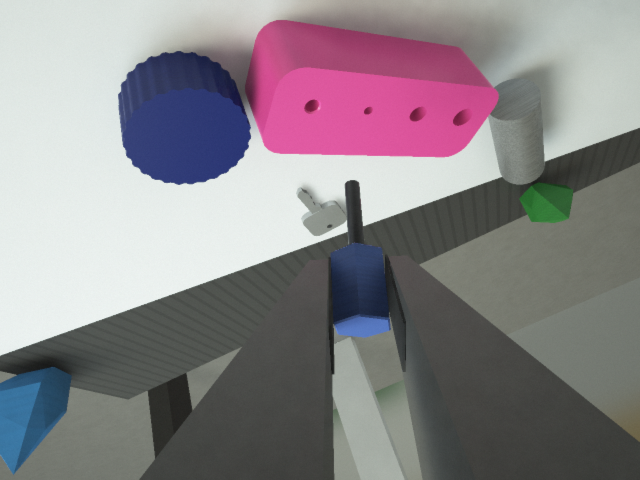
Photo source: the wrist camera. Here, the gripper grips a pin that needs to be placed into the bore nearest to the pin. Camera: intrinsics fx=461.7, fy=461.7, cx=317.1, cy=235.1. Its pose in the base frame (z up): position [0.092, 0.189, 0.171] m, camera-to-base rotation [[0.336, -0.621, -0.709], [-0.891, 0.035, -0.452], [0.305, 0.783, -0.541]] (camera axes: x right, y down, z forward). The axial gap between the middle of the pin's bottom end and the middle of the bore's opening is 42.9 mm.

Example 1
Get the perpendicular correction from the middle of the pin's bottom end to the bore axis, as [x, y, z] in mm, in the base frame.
[-0.5, 0.5, 0.0]

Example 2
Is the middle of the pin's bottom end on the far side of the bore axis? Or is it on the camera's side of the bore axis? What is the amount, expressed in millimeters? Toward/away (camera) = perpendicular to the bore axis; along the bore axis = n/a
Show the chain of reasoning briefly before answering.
Tip at [352, 184], bore at [312, 106]
Gap along the axis ≈ 42.9 mm
Pushed straight in, it lands at [314, 105]
Its miss has a component of 0.2 px towards the camera
Scale that way ≈ 1.93 px/mm
Offset = 0.2 / 1.93 = 0.1 mm
Answer: 0.1 mm to the camera's side

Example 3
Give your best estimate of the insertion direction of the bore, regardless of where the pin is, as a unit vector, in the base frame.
[0.00, 0.00, -1.00]

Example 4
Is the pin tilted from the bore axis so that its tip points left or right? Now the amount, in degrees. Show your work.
Tip at [352, 184]
50 mm back along its center line: [362, 322]
If it were straight, that would be at [412, 311]
The difference has a component of 50.0 px left
At about 3.51 px/mm, that's 50.0 / 3.51 = 14.2 mm
Its tail end leans asin(14.2 / 50) = 16° that way, so its tip points right
Answer: 16 deg right

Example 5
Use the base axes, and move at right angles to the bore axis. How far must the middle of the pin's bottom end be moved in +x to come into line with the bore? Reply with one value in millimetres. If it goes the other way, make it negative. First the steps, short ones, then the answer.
Move right ≈ -0.7 mm, along [0.65, -0.76, 0.00]
Move away from the camera ≈ 0.1 mm, along [-0.76, -0.65, 0.00]
x: -0.7 × 0.65 + 0.1 × -0.76 = -0.5 mm
Answer: -0.5
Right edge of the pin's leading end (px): [359, 182]
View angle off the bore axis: 43 deg
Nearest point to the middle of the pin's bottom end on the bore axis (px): [350, 185]
